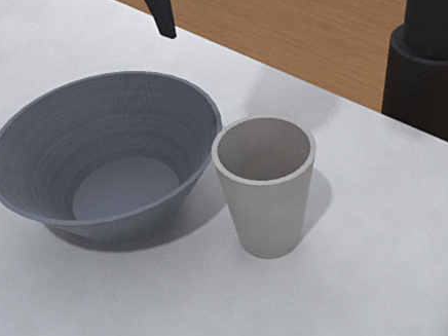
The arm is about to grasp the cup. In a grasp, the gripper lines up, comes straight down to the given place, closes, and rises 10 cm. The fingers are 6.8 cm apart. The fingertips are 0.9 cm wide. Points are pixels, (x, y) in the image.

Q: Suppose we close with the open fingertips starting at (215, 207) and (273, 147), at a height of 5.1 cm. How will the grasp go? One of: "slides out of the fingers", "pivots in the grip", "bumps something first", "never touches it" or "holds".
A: holds
